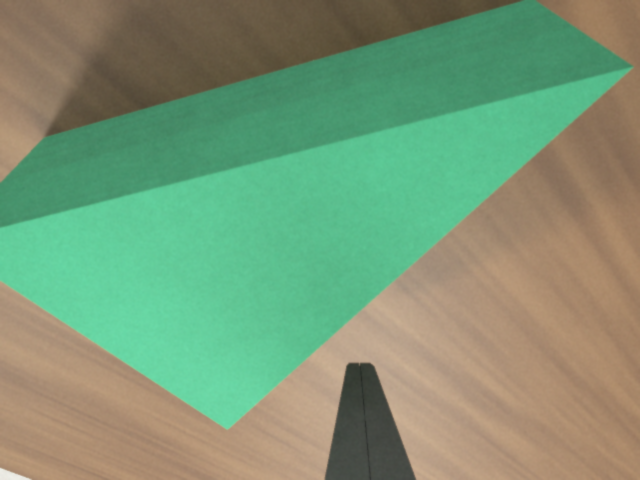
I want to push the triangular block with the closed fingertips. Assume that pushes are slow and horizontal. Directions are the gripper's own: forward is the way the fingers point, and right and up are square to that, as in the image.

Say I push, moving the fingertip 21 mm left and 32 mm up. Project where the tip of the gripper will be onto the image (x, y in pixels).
(258, 267)

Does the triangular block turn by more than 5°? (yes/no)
yes
